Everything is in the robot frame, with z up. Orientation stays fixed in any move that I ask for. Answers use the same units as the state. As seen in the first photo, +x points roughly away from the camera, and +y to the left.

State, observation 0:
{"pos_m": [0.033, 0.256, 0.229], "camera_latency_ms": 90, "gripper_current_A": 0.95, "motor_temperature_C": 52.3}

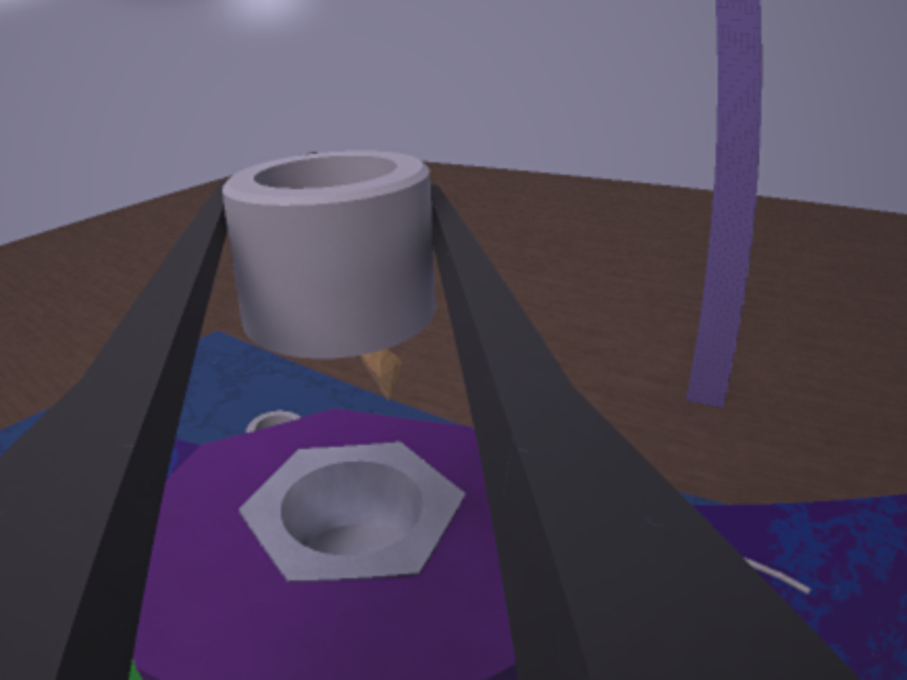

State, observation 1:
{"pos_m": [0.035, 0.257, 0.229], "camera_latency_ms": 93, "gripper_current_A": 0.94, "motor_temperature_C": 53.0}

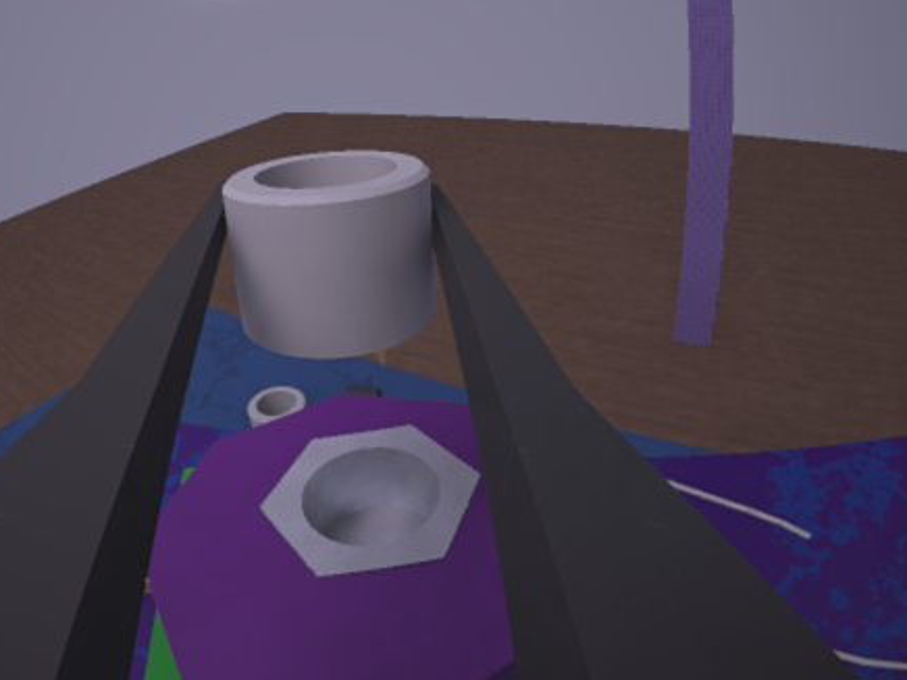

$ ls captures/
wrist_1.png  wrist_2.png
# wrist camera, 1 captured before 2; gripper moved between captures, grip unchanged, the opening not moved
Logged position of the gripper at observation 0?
[0.033, 0.256, 0.229]
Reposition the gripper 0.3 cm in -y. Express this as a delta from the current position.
[0.000, -0.003, 0.000]
